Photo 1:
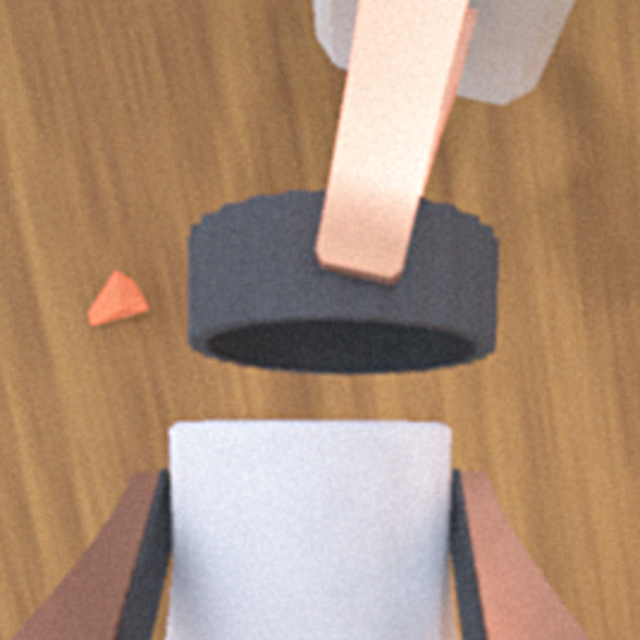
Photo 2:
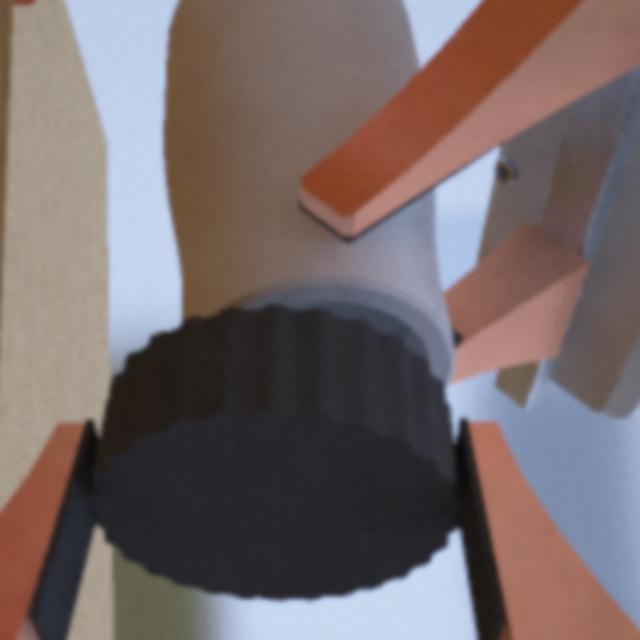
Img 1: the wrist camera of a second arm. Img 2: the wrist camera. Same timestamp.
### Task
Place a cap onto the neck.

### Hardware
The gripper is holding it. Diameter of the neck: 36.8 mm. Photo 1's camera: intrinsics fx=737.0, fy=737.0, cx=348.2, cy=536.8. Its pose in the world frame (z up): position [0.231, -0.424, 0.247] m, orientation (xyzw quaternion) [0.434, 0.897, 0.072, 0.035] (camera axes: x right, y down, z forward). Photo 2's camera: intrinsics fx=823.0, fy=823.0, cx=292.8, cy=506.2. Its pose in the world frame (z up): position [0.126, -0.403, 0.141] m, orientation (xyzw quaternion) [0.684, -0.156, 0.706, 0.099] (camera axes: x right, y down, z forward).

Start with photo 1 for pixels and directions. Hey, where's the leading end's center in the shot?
x=342, y=351
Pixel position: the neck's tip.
x=311, y=424
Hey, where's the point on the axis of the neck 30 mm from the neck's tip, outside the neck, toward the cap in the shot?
x=310, y=187
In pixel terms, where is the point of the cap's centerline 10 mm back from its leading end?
x=343, y=278
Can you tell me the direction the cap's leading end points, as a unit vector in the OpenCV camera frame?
[-0.01, 1.00, 0.06]
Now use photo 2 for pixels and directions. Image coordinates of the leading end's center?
x=278, y=428
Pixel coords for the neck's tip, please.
x=318, y=382
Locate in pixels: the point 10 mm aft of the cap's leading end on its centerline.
x=276, y=497
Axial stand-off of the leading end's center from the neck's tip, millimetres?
10.1 mm
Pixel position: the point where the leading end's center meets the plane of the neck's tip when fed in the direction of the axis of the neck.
x=275, y=365
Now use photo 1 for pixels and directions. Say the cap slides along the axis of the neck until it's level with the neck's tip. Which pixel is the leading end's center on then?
x=342, y=425
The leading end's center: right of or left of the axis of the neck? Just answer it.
right
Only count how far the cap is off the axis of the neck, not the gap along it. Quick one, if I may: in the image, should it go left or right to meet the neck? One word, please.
left
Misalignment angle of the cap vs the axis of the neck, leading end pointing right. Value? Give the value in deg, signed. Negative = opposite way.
-1
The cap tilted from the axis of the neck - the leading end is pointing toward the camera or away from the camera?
toward
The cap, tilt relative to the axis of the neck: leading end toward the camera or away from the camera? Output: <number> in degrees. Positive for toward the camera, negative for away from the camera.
+4
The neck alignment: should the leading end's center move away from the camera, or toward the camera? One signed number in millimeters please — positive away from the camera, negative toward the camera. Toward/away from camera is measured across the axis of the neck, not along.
-5.5
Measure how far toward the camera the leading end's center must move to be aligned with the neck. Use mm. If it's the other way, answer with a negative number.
+5.5
